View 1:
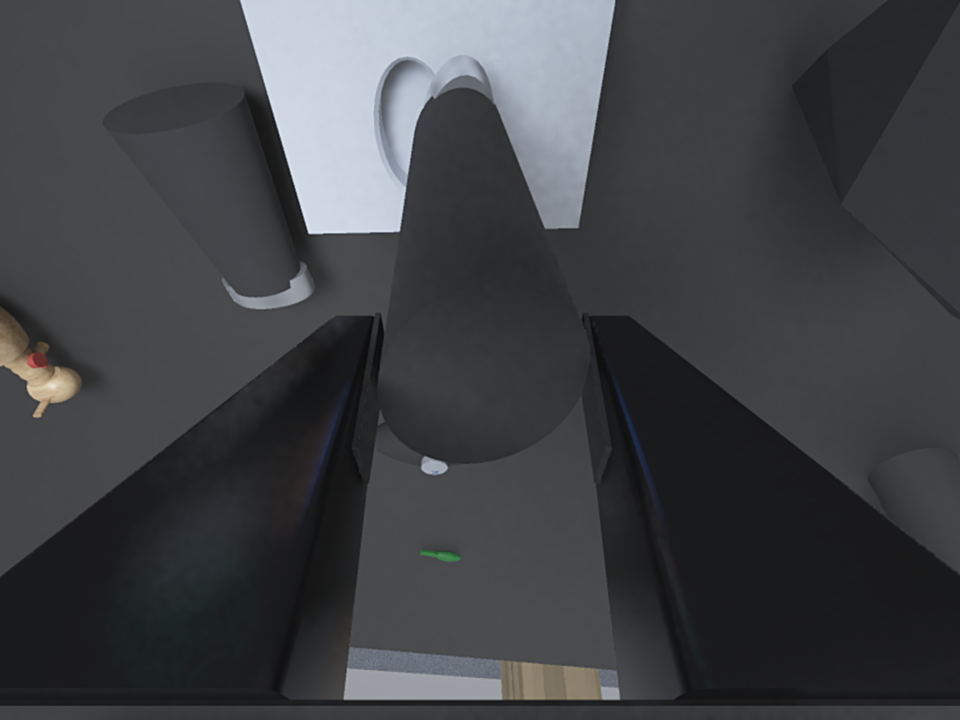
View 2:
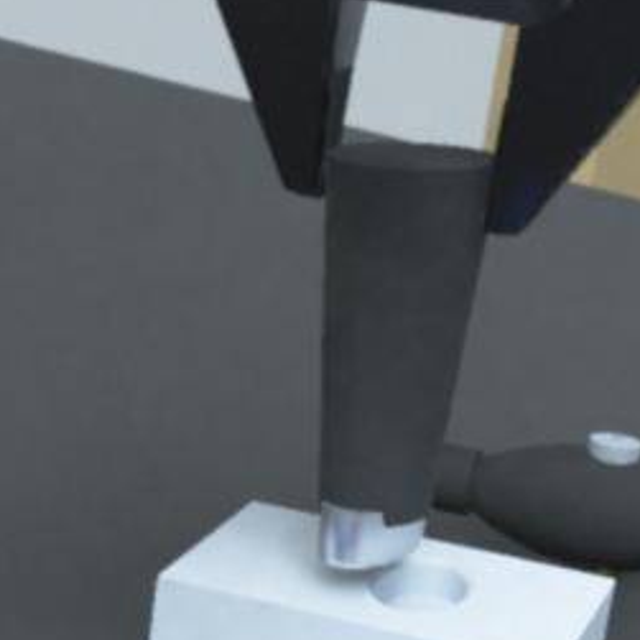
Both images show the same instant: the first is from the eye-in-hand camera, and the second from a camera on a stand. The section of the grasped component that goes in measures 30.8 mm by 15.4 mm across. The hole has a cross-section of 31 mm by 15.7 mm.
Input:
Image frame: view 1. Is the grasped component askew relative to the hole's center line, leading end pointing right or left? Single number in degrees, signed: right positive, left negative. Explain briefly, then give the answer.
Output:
Leading end at (456, 128)
50 mm back along its center line: (472, 291)
If it were straight, that would be at (457, 288)
The difference has a component of 15.1 px right
At about 6.45 px/mm, that's 15.1 / 6.45 = 2.3 mm
Its tail end leans asin(2.3 / 50) = 3° that way, so its leading end points left
Answer: -3
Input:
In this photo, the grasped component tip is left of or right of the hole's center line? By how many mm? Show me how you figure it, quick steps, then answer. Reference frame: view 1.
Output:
Leading end at (456, 128), hole at (414, 135)
Gap along the axis ≈ 5.9 mm
Pushed straight in, it lands at (455, 115)
Its miss has a component of 40.5 px right
Scale that way ≈ 4.53 px/mm
Offset = 40.5 / 4.53 = 8.9 mm
Answer: right, 8.9 mm
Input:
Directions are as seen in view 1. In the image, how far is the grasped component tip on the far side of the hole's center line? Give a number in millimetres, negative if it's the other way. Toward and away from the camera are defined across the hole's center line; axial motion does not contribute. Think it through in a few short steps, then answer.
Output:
View 1: leading end at (456, 128), hole at (414, 135)
View 2: leading end at (369, 547), hole at (422, 583)
Let g be the gap along the axis, d the offset away from view 1's camera, and s the offset to the right in view 1
s ≈ 8.9 mm
In view 1 it looks -2.5 mm out along the axis: 0.47 g + 0.88 d - 0.06 s = -2.5
In view 2 it looks 4.9 mm out along the axis: 0.95 g + 0.3 d + 0.09 s = 4.9
Solving: g = 6.0 mm, d = -5.5 mm
Answer: -5.5
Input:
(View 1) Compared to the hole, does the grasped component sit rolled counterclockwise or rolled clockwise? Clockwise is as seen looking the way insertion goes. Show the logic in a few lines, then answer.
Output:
Across its leading end, its midline runs from (421, 125) to (489, 131)
Matched to the hole, that would run from (421, 129) to (490, 127)
So it's rolled about 8° clockwise
Answer: clockwise
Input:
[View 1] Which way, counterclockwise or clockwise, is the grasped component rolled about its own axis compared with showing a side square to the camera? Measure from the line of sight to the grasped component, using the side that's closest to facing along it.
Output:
clockwise
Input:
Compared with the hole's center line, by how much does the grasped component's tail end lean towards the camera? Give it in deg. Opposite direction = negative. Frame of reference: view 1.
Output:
0
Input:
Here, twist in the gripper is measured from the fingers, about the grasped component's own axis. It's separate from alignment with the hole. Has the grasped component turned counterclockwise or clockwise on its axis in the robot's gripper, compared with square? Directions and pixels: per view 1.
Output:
clockwise
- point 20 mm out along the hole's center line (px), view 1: (410, 184)
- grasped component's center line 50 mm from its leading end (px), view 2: (401, 269)
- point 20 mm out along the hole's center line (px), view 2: (440, 477)
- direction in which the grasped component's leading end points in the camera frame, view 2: [-0.05, 0.94, 0.33]
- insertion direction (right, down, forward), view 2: [-0.09, 0.93, 0.35]
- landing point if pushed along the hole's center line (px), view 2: (364, 578)
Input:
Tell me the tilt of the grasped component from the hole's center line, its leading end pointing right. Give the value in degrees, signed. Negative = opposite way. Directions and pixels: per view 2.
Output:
2
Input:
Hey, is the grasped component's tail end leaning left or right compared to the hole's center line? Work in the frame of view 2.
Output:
left
